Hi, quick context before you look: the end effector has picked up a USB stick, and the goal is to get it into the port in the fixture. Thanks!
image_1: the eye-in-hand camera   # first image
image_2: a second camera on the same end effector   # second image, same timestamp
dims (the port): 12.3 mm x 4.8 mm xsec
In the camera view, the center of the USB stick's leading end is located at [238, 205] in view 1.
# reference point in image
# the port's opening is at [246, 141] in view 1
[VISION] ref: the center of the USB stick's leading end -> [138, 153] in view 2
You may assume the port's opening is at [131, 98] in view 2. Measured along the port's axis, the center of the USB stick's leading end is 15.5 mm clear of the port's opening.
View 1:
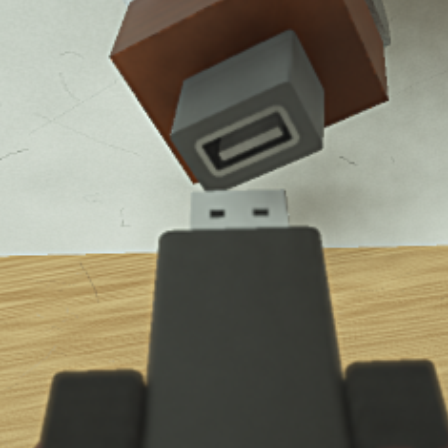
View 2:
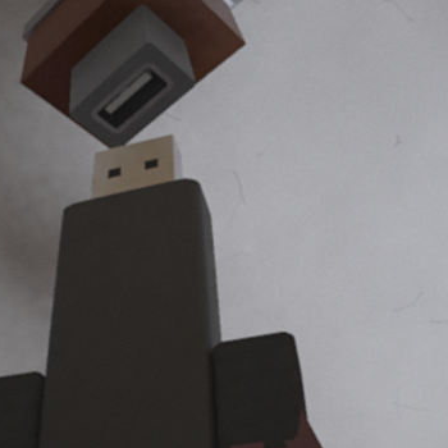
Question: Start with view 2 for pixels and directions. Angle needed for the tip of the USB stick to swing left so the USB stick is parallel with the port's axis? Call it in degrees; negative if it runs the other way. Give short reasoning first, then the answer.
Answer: Tip at [138, 153]
30 mm back along its center line: [135, 324]
If it were straight, that would be at [153, 309]
The difference has a component of 19.1 px left
At about 8.77 px/mm, that's 19.1 / 8.77 = 2.2 mm
Its tail end leans asin(2.2 / 30) = 4° that way, so its tip points right
=> 4
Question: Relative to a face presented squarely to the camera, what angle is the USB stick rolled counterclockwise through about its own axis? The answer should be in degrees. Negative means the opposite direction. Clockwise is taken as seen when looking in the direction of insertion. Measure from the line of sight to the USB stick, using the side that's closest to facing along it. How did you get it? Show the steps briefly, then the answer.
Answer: Across its tip, its midline runs from [99, 162] to [177, 144]
Square to the camera, that would run from [96, 153] to [179, 154]
So it's rolled about 18° counterclockwise
=> 18
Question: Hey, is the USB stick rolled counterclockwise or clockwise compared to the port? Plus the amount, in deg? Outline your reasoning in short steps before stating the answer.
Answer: Across its tip, its midline runs from [99, 162] to [177, 144]
Matched to the port, that would run from [109, 174] to [168, 131]
So it's rolled about 27° clockwise
=> Clockwise, 27°
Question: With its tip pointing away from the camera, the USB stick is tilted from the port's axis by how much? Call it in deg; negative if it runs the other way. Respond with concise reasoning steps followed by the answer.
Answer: If it were straight, the USB stick would be seen about 36° from end-on
It's seen about 41° from end-on
Its tail end leans 41 - 36 = 5° away from the camera, so its tip points toward the camera
=> -5
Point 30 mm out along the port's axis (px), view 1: [230, 277]
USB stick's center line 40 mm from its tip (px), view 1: [246, 427]
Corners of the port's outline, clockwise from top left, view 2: [95, 113], [148, 66], [169, 84], [116, 129]
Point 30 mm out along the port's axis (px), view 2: [143, 217]
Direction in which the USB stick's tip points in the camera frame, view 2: [0.02, -0.82, 0.57]
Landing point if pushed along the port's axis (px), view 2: [132, 99]
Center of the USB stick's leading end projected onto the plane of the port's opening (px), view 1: [246, 141]
